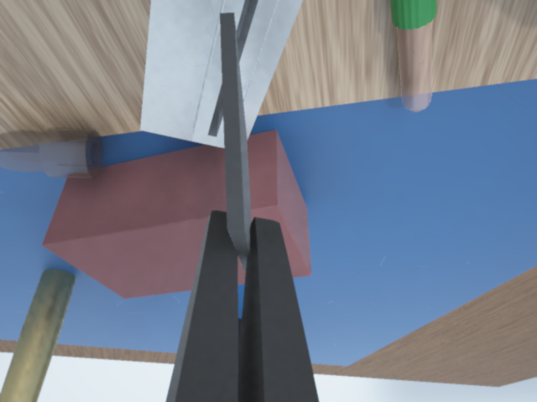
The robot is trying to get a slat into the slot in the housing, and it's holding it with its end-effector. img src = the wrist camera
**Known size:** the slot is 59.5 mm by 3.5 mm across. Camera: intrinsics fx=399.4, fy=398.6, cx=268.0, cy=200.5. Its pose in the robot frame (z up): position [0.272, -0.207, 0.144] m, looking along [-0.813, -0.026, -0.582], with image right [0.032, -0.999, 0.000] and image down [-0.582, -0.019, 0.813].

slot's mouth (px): [230, 72]
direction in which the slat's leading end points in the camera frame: [-0.06, -0.95, 0.30]
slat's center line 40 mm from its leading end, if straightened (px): [228, 201]
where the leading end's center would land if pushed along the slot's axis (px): [238, 61]
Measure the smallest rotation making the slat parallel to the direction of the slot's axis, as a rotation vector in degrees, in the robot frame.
[-4, 18, 0]
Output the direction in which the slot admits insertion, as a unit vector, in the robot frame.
[0.00, 0.00, -1.00]
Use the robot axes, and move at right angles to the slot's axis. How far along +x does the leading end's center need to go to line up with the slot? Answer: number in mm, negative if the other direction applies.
-4.2
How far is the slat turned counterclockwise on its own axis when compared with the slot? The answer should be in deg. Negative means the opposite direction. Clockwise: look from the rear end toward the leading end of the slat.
+18
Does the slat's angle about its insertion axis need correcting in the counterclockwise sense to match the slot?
No.
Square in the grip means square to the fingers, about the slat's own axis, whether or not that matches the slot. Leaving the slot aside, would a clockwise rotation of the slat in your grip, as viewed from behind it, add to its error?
No
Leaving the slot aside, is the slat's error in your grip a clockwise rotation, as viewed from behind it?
No
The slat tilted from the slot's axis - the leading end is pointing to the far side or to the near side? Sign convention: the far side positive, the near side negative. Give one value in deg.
-18
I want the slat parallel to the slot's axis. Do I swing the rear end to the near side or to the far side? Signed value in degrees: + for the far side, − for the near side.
-18
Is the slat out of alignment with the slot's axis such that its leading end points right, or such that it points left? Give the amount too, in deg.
left, 6°
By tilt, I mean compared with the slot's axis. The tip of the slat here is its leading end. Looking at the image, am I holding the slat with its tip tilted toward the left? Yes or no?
Yes
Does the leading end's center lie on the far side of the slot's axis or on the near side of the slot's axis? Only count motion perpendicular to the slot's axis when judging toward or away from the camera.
near side
